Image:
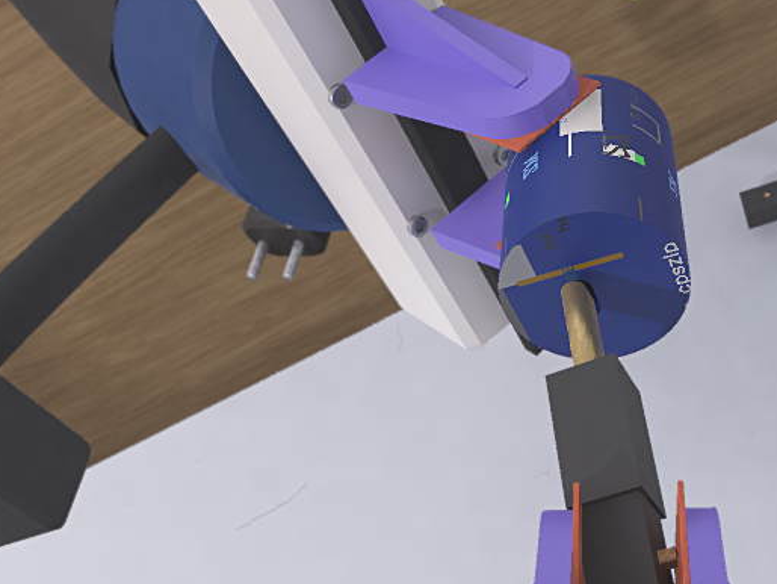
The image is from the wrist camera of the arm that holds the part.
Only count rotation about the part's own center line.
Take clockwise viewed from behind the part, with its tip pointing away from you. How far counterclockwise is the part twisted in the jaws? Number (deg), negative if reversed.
17
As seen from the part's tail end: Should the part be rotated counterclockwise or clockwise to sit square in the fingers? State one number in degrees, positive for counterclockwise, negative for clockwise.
-17
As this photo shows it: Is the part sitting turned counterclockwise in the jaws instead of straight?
Yes
